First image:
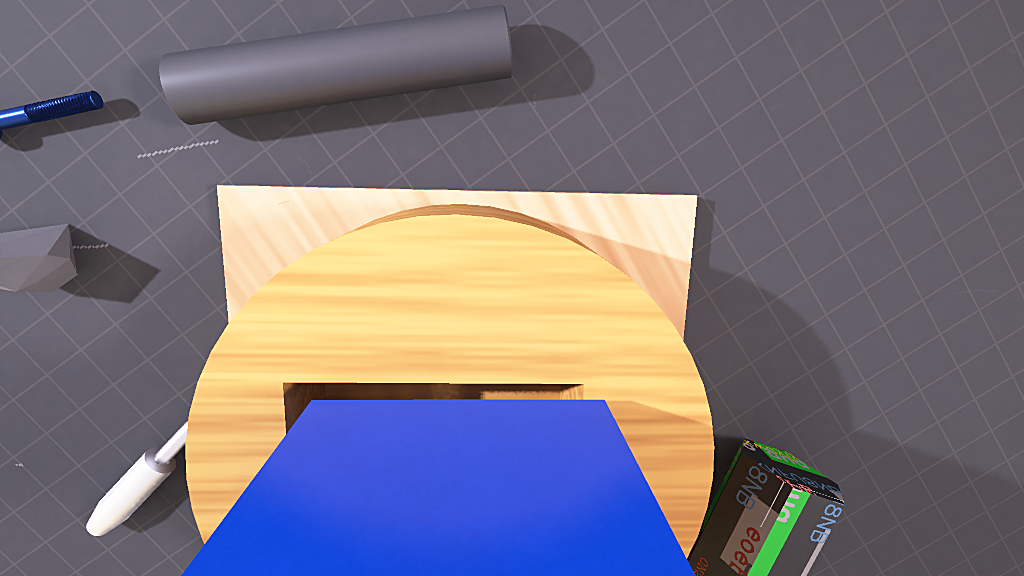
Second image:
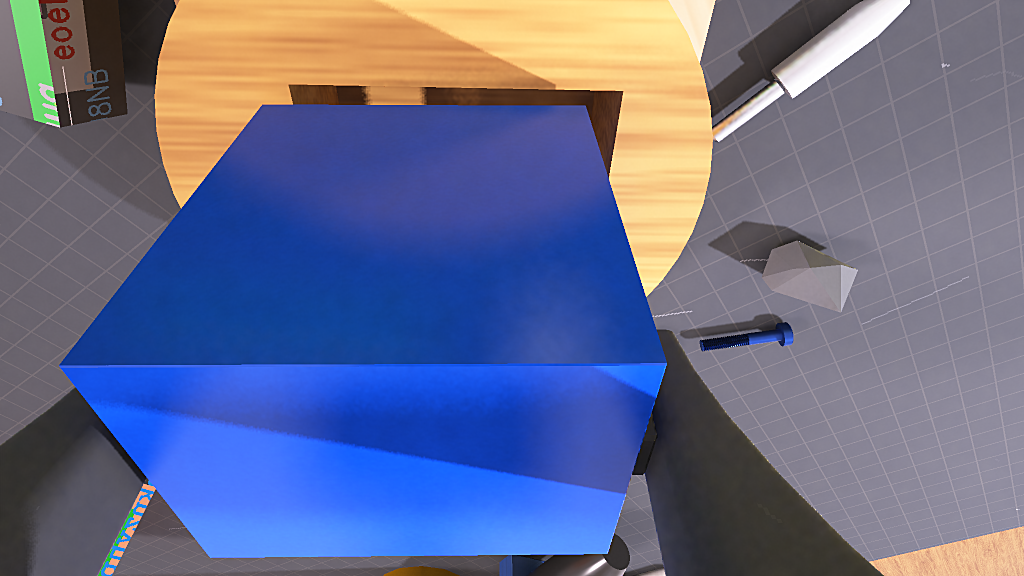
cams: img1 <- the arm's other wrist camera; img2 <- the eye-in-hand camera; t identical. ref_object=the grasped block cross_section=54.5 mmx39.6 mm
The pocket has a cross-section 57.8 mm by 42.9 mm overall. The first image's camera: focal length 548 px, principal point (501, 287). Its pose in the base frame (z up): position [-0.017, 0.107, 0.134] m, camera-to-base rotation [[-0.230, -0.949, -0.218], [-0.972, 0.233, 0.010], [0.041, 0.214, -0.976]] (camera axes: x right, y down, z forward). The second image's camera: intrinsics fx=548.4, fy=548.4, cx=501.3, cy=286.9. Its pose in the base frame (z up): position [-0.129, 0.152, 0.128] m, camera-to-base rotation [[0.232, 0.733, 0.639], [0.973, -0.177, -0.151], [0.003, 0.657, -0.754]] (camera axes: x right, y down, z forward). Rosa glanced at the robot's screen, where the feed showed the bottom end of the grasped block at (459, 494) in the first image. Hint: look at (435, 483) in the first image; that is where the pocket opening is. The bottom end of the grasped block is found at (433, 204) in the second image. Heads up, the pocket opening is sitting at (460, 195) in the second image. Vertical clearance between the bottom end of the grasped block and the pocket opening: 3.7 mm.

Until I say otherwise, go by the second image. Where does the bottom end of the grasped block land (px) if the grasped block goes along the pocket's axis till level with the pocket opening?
(435, 194)

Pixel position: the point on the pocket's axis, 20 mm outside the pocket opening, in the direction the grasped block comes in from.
(453, 257)

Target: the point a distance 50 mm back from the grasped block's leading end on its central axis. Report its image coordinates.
(400, 423)

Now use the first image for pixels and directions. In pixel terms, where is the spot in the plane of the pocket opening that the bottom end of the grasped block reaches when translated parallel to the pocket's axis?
(460, 483)

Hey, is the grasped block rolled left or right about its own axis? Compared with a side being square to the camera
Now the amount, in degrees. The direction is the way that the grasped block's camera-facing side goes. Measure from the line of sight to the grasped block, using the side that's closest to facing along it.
left, 4°

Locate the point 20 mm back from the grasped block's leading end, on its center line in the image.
(454, 567)

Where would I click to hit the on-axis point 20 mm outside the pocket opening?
(426, 551)
